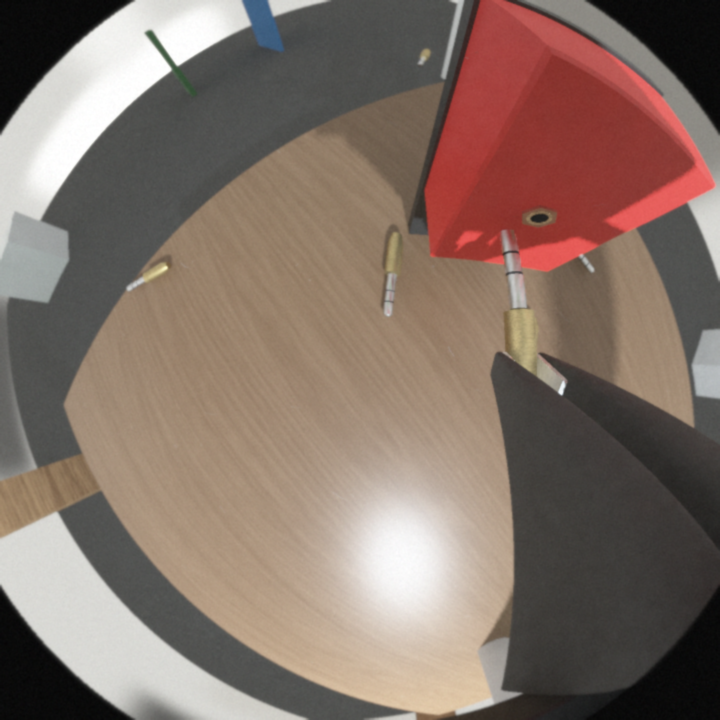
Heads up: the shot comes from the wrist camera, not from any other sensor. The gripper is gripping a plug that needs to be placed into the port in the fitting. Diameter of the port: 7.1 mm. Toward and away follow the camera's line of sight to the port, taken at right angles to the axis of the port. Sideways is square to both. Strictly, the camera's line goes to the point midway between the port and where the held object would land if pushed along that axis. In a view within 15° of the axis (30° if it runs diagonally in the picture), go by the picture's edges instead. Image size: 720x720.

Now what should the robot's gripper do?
Move the plug 13 mm to the right and 2 mm nearer to the camera. Then slide it straight in.
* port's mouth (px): (539, 218)
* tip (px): (506, 230)
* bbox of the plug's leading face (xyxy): [500, 228, 512, 233]
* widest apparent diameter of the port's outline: 19 px
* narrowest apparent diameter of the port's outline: 9 px
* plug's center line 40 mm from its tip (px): (520, 341)
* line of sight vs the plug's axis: 65°
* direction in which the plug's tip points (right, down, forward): [-0.03, -1.00, -0.01]
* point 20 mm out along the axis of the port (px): (549, 271)
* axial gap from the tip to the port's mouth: 3 mm
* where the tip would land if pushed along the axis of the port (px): (505, 224)
